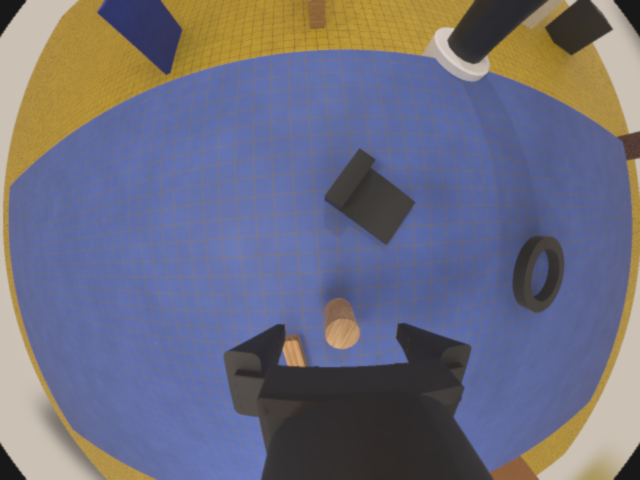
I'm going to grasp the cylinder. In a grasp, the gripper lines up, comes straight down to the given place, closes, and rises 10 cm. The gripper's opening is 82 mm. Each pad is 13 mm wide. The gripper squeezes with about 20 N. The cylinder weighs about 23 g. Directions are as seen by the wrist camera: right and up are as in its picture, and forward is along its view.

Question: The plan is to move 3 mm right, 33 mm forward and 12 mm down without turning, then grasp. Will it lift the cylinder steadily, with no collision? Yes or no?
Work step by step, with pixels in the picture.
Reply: Open fingertips: (294, 330) and (387, 329)
Their height above the table: 51 mm
Way in: clear.
The fingers overlap it by 6 mm from their tips.
Width at the pads: 28 mm
Once gripped, the pads press on it head-on.
Weight: about 23 g
Center of mass: (340, 321), 0 mm horizontally from the middle of where it's gripped
The pads can hold that.
Answer: Yes

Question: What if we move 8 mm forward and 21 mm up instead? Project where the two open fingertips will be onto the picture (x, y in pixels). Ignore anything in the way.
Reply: (285, 301) and (395, 300)

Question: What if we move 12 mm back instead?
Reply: (282, 339) and (402, 337)

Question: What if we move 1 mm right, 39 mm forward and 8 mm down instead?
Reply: (292, 323) and (383, 323)

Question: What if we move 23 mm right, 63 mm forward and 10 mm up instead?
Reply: (317, 298) and (399, 297)

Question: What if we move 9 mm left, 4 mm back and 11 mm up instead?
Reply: (271, 319) and (388, 320)

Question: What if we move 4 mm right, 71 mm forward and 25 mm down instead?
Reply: (299, 328) and (377, 328)

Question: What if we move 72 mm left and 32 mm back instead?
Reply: (175, 339) and (294, 354)

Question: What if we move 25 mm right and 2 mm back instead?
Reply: (320, 333) and (428, 328)
